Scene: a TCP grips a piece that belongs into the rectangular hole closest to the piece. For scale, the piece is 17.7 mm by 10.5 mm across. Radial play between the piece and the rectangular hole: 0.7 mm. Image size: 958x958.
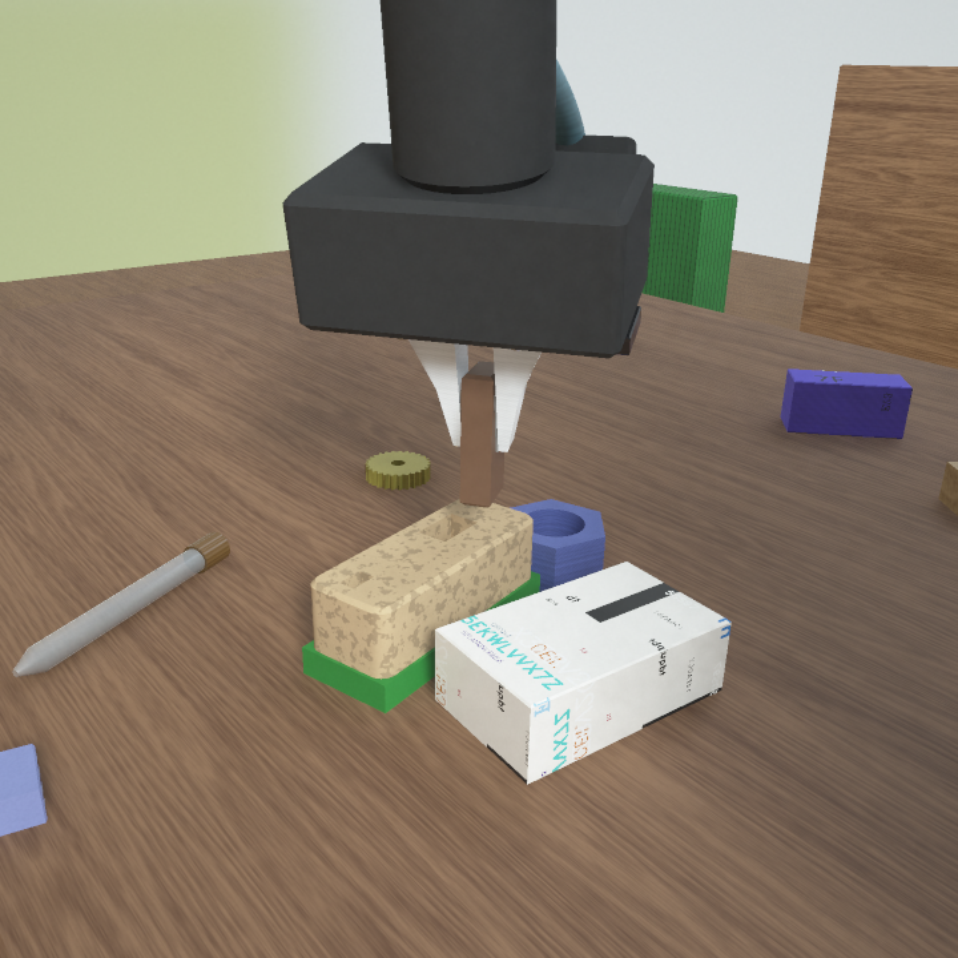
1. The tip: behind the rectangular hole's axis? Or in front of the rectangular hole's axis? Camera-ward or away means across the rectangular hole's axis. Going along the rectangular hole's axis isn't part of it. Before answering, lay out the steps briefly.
Tip at (482, 497), rectangular hole at (448, 527)
Gap along the axis ≈ 13.4 mm
Pushed straight in, it lands at (481, 532)
Its miss has a component of 4.5 px toward the viewer
Scale that way ≈ 1.27 px/mm
Offset = 4.5 / 1.27 = 3.5 mm
Answer: in front
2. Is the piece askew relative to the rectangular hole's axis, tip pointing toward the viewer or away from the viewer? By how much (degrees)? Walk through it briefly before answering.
If it were straight, the piece would be seen about 66° from end-on
It's seen about 66° from end-on
Its tail end leans 66 - 66 = 0°
Answer: 0 degrees
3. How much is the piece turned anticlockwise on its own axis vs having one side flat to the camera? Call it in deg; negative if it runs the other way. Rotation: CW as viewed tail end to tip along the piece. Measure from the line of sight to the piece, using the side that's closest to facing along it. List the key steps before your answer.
Across its tip, its midline runs from (470, 495) to (493, 498)
Square to the camera, that would run from (470, 497) to (493, 497)
So it's rolled about 15° clockwise
Answer: -15
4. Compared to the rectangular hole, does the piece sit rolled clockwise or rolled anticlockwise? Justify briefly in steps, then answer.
Across its tip, its midline runs from (470, 495) to (493, 498)
Matched to the rectangular hole, that would run from (472, 494) to (491, 500)
So it's rolled about 20° anticlockwise
Answer: anticlockwise
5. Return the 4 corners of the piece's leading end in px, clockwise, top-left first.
(476, 487), (499, 490), (487, 507), (464, 504)
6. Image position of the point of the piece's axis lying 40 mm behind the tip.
(484, 385)
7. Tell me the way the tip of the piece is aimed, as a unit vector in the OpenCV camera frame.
[-0.02, 0.92, 0.40]
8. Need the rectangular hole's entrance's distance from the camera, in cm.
34.1 cm
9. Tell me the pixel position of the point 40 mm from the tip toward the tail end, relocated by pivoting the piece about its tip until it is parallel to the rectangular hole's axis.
(484, 385)
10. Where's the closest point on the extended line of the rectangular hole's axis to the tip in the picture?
(448, 492)
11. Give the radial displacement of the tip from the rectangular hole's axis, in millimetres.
12.1 mm
